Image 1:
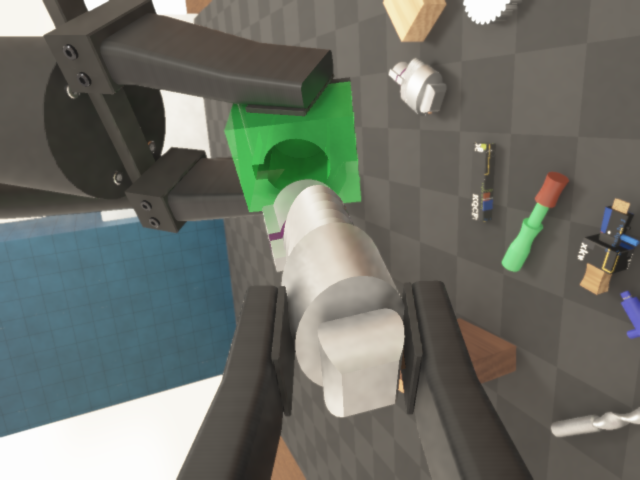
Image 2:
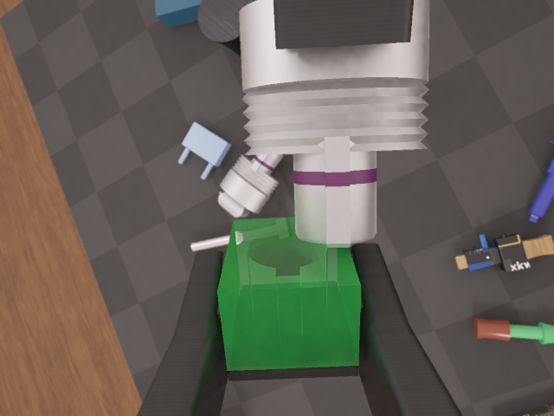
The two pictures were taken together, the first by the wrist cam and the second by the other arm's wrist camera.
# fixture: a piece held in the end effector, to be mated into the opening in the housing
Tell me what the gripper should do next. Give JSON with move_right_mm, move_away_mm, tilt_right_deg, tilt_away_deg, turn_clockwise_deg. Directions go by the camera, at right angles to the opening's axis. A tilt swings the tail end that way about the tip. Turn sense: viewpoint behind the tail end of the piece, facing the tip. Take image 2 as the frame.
{"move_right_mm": -11.2, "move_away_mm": -1.0, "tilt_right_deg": 0, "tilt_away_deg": -15, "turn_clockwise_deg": -4}
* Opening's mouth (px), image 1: (296, 168)
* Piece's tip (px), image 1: (303, 204)
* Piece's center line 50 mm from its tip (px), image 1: (353, 343)
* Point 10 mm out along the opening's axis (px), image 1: (294, 189)
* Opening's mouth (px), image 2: (286, 247)
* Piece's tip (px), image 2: (335, 235)
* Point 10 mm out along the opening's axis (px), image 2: (284, 207)
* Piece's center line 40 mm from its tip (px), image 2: (332, 53)
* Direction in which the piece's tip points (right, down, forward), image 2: [0.04, 0.99, 0.14]
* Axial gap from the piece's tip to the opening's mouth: 2 mm
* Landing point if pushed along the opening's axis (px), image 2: (335, 244)
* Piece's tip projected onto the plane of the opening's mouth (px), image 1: (304, 199)
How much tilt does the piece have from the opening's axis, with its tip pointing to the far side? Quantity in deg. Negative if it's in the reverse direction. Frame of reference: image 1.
2.4
